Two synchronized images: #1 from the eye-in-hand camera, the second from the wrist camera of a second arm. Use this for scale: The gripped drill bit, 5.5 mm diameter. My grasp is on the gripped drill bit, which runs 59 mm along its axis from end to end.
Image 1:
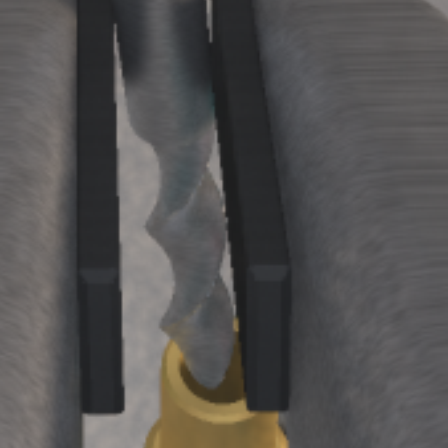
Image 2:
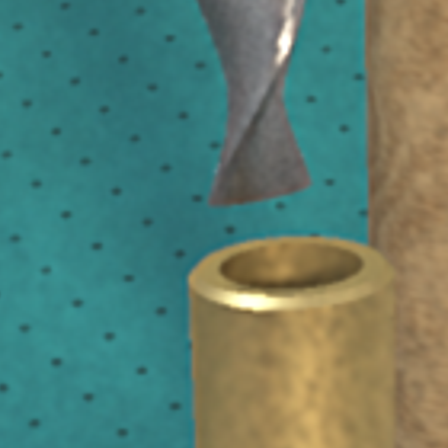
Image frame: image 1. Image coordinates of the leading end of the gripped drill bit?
(201, 357)
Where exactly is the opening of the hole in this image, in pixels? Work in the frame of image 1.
(221, 365)
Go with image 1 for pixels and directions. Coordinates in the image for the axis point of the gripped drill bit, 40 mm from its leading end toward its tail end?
(163, 43)
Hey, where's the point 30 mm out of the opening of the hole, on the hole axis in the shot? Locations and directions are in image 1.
(231, 145)
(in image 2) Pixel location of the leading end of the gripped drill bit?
(260, 193)
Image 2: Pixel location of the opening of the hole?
(291, 266)
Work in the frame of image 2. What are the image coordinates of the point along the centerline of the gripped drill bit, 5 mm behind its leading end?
(254, 78)
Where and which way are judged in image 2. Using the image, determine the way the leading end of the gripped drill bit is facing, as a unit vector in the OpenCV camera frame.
[0.09, 0.89, 0.44]
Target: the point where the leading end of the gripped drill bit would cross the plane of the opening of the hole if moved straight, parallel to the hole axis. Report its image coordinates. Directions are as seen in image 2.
(261, 257)
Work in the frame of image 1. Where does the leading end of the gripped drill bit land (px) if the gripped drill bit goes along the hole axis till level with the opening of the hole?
(200, 376)
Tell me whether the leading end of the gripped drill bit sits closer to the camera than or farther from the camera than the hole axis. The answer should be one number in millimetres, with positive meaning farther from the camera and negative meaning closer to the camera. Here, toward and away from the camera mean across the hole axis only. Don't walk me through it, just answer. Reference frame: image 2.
1.3
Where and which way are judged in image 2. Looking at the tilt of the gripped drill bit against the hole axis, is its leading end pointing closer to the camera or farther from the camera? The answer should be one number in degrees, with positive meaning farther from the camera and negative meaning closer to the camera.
-4
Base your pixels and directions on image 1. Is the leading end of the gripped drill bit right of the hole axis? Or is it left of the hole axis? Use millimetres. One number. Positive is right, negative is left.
-1.5
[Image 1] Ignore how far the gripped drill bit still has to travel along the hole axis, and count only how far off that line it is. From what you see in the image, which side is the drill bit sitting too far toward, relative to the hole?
The left
